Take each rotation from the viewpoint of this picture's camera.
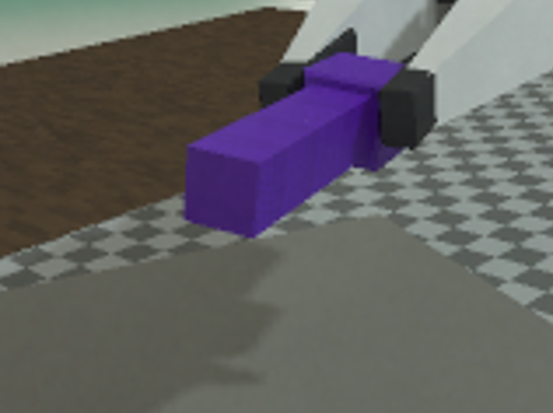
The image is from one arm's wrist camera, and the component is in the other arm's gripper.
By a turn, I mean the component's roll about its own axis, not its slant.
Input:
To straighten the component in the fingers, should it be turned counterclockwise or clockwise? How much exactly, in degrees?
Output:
counterclockwise, 7°

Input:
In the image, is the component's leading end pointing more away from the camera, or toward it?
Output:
toward
